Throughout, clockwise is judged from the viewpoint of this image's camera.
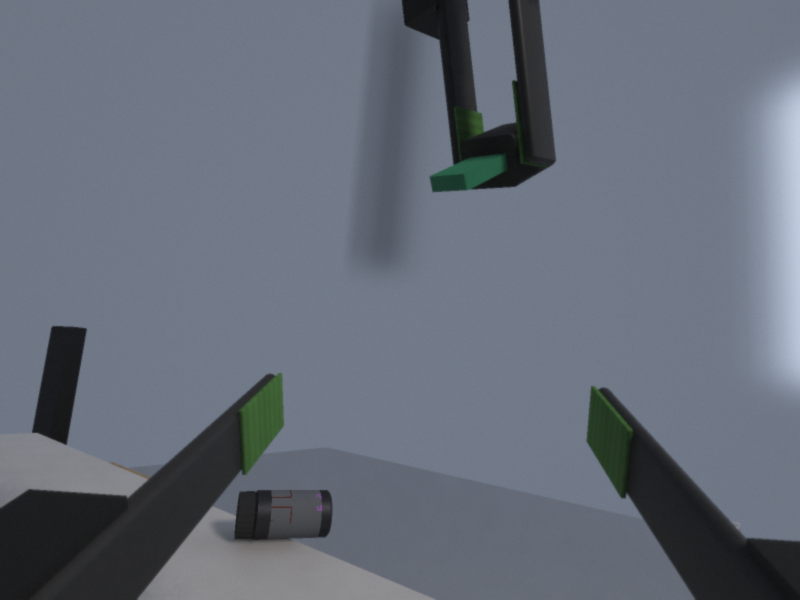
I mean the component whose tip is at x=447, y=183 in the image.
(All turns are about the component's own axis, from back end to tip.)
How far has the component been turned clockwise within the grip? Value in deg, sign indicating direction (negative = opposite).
10
